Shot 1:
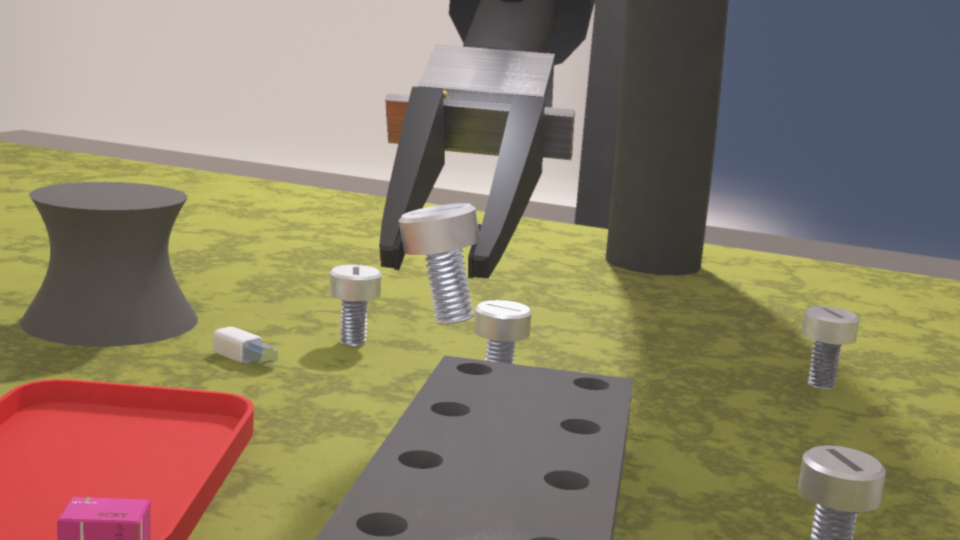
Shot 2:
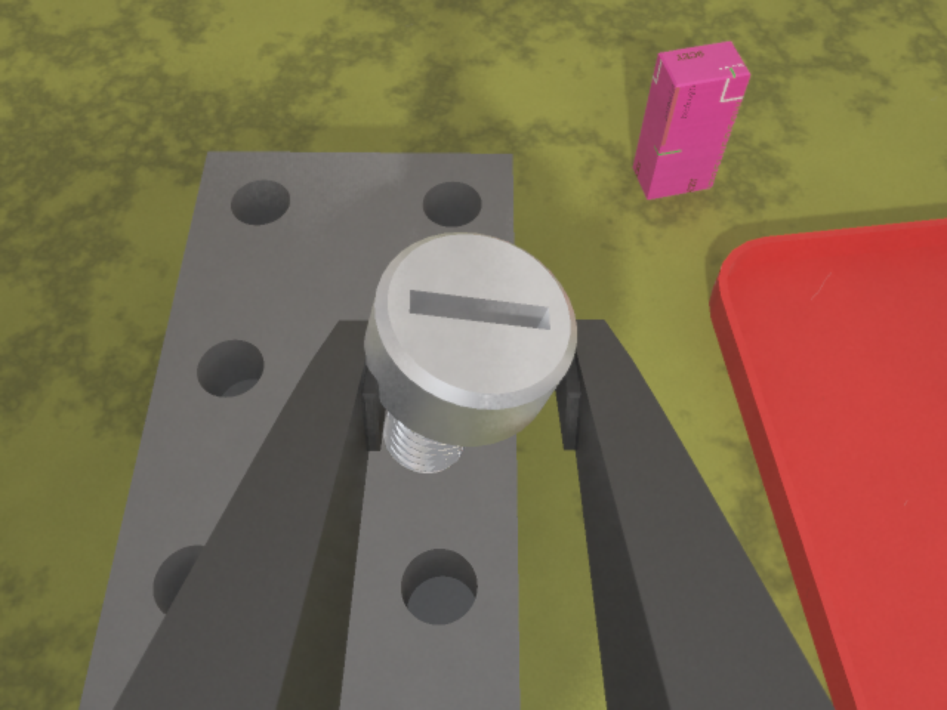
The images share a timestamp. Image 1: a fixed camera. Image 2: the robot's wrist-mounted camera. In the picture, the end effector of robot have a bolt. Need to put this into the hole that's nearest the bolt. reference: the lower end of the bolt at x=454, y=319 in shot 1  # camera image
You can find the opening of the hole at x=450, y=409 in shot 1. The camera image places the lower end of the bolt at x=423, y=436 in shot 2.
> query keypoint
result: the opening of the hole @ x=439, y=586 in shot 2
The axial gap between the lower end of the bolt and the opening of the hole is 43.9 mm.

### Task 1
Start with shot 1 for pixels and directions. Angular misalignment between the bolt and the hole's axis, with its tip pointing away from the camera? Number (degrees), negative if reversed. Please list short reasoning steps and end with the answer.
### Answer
If it were straight, the bolt would be seen about 74° from end-on
It's seen about 77° from end-on
Its top leans 77 - 74 = 3° farther from the camera, so its tip points closer to the camera
Final answer: -3

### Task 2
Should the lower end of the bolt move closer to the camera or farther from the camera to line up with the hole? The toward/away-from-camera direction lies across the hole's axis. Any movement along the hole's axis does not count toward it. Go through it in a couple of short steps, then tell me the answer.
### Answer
Shot 1: tip at x=454, y=319, hole at x=450, y=409
Shot 2: tip at x=423, y=436, hole at x=439, y=586
Let g be the gap along the axis, d the offset away from shot 1's camera, and s the offset to the right in shot 1
s ≈ -0.9 mm
In shot 1 it looks 35.4 mm out along the axis: 0.93 g + 0.36 d = 35.4
In shot 2 it looks 27.2 mm out along the axis: 0.28 g - 0.96 d - 0.03 s = 27.2
Solving: g = 44.0 mm, d = -15.5 mm
Final answer: farther
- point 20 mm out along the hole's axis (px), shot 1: x=453, y=363
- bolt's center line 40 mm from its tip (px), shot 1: x=438, y=221
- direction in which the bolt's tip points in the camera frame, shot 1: [0.16, 0.97, 0.19]
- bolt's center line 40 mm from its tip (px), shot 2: x=473, y=325
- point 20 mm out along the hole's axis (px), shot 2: x=435, y=557
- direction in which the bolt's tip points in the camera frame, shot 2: [-0.23, 0.49, 0.84]
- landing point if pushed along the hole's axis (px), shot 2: x=433, y=519
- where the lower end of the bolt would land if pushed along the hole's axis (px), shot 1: x=447, y=422
